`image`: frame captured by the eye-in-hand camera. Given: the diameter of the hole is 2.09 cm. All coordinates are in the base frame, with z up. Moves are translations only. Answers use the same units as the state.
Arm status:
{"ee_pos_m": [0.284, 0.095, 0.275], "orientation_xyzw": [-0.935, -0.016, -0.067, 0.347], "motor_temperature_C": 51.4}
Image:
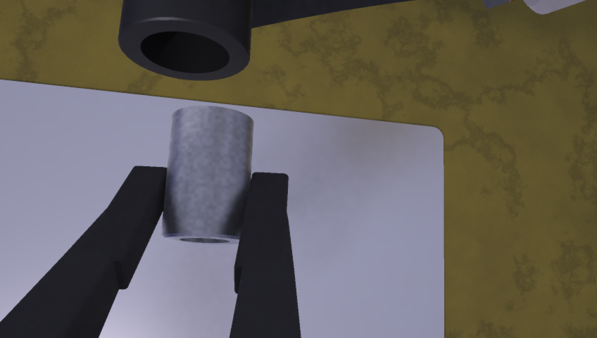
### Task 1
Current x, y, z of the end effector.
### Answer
[0.284, 0.095, 0.275]
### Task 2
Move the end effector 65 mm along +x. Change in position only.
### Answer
[0.065, 0.000, 0.000]
